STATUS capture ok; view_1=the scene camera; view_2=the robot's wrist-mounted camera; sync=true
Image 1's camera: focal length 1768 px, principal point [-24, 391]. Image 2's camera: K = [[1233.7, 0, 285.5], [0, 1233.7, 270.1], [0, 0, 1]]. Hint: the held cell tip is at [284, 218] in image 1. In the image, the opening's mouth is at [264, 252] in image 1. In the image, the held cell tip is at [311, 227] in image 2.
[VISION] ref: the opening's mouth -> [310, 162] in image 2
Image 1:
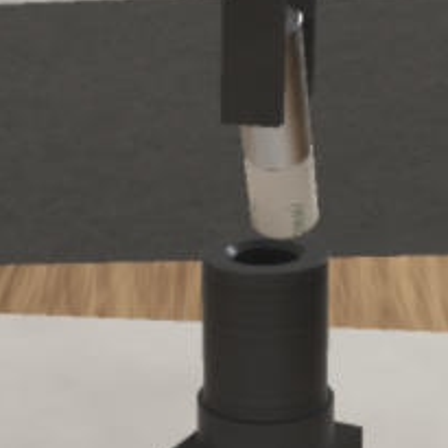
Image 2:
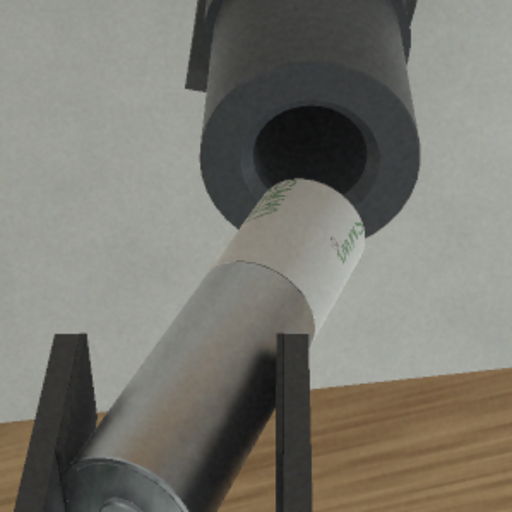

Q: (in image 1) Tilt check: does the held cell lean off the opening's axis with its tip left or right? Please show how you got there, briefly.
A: Tip at [284, 218]
30 mm back along its center line: [276, 131]
If it were straight, that would be at [285, 113]
The difference has a component of 9.2 px left
At about 3.73 px/mm, that's 9.2 / 3.73 = 2.5 mm
Its tail end leans asin(2.5 / 30) = 5° that way, so its tip points right
Answer: right
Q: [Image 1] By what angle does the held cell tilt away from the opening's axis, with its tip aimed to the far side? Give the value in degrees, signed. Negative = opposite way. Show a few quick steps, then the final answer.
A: If it were straight, the held cell would be seen about 72° from end-on
It's seen about 51° from end-on
Its tail end leans 72 - 51 = 21° to the near side, so its tip points to the far side
Answer: +21
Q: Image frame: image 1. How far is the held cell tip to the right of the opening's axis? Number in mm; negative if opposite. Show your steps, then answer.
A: Tip at [284, 218], opening at [264, 252]
Gap along the axis ≈ 10.5 mm
Pushed straight in, it lands at [284, 253]
Its miss has a component of 20.0 px right
Scale that way ≈ 3.57 px/mm
Offset = 20.0 / 3.57 = 5.6 mm
Answer: +5.6
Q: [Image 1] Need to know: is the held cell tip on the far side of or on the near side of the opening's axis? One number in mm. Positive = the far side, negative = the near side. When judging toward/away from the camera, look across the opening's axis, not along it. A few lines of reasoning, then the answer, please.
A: Image 1: tip at [284, 218], opening at [264, 252]
Image 2: tip at [311, 227], opening at [310, 162]
Let g be the gap along the axis, d the offset away from image 1's camera, and s the offset to the right in image 1
s ≈ 5.6 mm
In image 1 it looks 9.4 mm out along the axis: 0.94 g + 0.33 d = 9.4
In image 2 it looks -0.2 mm across the axis (right is positive): 0.97 d + 0.24 s = -0.2
Solving: g = 10.6 mm, d = -1.6 mm
Answer: -1.6
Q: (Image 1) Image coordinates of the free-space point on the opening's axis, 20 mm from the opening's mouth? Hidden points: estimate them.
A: [264, 184]
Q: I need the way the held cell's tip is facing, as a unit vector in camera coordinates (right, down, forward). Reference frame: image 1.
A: [0.20, 0.71, 0.67]
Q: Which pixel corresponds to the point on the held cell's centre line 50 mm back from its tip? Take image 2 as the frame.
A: [179, 433]
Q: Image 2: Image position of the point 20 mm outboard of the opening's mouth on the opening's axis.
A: [312, 230]
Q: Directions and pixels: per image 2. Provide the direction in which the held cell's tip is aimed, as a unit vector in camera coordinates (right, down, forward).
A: [0.35, -0.56, 0.75]
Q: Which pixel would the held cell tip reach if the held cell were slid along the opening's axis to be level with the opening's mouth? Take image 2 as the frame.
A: [310, 192]
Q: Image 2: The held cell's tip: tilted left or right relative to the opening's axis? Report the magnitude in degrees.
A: right, 21°
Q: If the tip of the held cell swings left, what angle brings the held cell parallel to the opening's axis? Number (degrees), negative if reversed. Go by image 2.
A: +21
